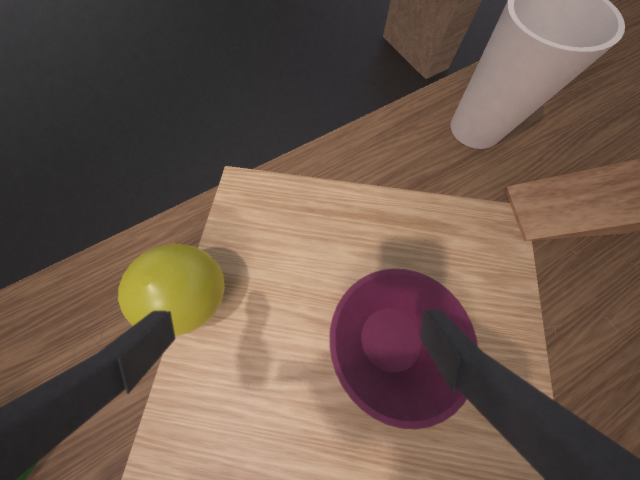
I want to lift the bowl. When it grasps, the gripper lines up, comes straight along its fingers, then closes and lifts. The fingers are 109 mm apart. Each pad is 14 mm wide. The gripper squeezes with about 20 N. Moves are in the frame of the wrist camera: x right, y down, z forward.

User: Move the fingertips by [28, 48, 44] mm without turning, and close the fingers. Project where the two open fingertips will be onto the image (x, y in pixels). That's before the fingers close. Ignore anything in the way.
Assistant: [260, 379] and [438, 379]

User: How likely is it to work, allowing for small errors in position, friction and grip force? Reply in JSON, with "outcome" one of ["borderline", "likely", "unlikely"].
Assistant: {"outcome": "unlikely"}
